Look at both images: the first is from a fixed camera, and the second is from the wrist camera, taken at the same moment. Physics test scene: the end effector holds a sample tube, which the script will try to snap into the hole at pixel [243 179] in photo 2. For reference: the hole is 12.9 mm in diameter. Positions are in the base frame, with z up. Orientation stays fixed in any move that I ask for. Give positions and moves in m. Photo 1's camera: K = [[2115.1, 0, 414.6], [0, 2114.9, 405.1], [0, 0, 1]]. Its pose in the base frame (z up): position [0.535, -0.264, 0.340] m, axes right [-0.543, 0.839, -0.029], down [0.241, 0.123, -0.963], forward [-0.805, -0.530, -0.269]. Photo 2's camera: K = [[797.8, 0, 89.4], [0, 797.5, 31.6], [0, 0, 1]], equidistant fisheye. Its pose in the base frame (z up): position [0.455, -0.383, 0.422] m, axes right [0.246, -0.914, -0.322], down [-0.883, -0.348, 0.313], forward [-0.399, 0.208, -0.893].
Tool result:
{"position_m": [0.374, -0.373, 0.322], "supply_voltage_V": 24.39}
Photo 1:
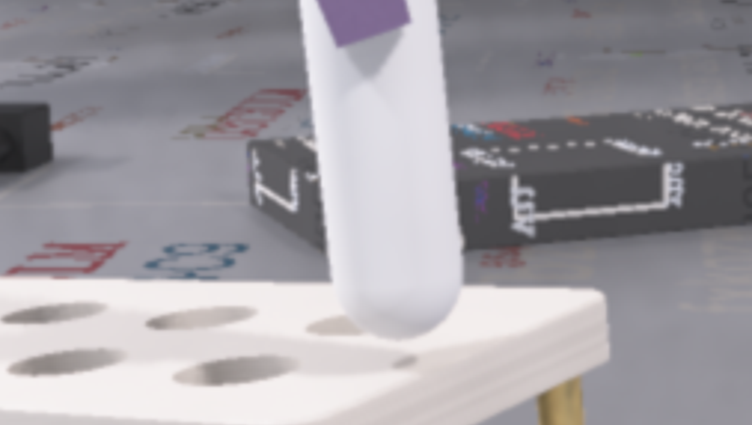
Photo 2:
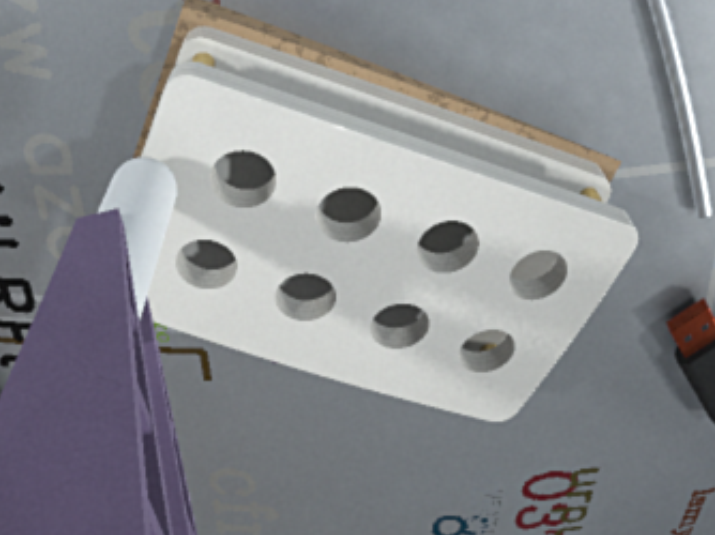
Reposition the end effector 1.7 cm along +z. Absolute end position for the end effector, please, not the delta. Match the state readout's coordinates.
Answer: [0.374, -0.373, 0.339]
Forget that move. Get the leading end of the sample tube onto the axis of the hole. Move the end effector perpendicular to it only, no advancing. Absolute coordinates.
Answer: [0.378, -0.390, 0.321]
